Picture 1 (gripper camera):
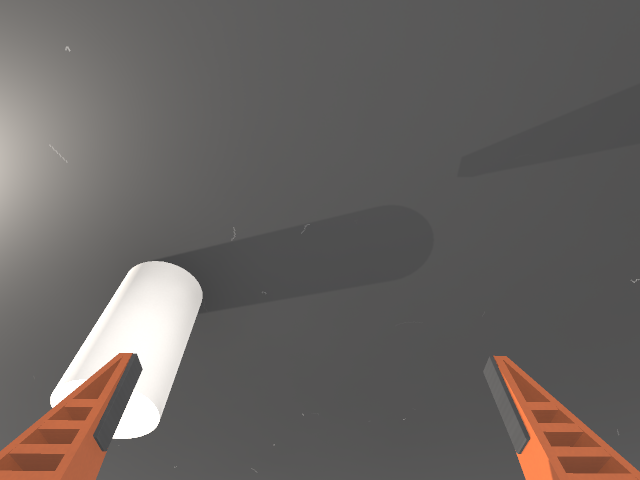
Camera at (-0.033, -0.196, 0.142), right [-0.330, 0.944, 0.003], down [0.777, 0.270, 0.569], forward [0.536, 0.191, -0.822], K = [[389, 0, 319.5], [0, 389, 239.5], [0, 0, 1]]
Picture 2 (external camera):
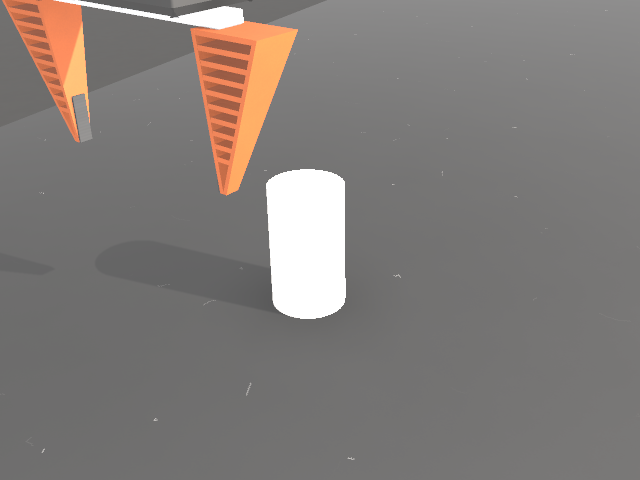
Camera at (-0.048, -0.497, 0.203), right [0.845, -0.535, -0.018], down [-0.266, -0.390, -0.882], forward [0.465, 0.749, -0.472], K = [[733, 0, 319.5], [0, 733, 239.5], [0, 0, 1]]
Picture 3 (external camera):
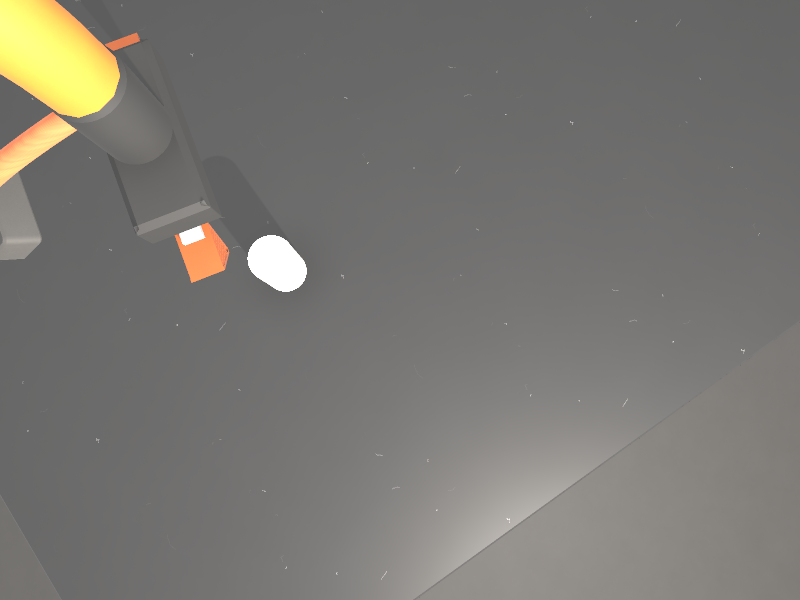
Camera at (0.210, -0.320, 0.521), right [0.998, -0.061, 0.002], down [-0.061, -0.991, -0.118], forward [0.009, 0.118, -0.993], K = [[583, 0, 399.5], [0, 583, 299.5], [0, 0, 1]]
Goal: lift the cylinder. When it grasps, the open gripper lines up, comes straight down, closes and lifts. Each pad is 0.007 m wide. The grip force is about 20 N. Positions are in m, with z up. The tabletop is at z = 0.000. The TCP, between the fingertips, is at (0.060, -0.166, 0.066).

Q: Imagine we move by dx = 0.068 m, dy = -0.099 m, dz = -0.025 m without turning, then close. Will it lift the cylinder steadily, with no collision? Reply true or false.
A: false

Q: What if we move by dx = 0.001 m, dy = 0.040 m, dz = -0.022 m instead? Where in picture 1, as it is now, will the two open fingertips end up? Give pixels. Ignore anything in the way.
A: (273, 337) and (555, 340)

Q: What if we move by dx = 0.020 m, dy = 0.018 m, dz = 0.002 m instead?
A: (189, 413) and (499, 414)

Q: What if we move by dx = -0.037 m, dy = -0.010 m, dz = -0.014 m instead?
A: (131, 229) and (510, 233)
